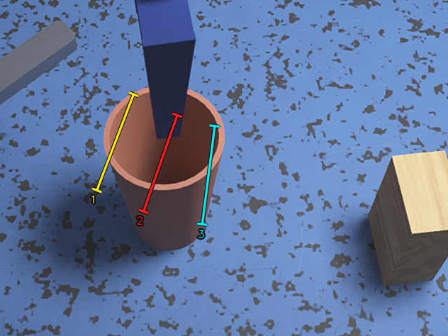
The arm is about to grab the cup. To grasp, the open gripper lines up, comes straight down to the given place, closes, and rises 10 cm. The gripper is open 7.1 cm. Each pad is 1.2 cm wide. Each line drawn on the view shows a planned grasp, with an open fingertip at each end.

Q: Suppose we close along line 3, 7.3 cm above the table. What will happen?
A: It slips out as the fingers close.
